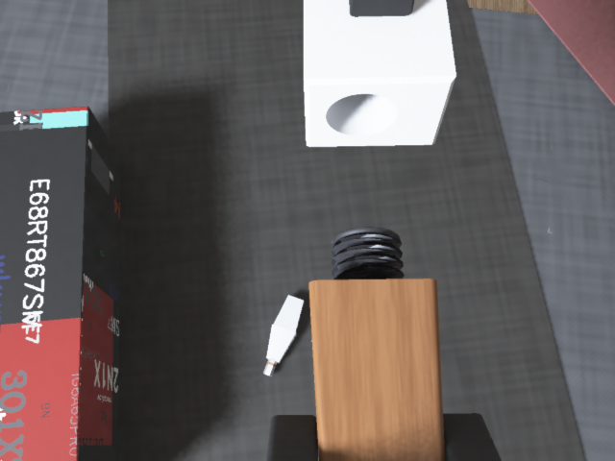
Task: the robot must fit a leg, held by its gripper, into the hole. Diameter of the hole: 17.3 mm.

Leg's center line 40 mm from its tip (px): (375, 425)
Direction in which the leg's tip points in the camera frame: [-0.01, -0.91, 0.41]
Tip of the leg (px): (365, 240)
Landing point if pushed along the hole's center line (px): (359, 124)
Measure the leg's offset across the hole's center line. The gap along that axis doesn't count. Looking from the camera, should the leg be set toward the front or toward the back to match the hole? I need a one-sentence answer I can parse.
It should be set toward the front.
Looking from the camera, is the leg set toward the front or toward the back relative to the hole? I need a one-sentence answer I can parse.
It is set toward the back.
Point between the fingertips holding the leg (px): (375, 444)
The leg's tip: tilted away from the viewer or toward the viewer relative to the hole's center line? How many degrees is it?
0 degrees
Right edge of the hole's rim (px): (397, 113)
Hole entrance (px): (361, 115)
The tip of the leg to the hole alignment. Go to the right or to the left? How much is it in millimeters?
0 mm
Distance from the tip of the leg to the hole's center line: 4 mm
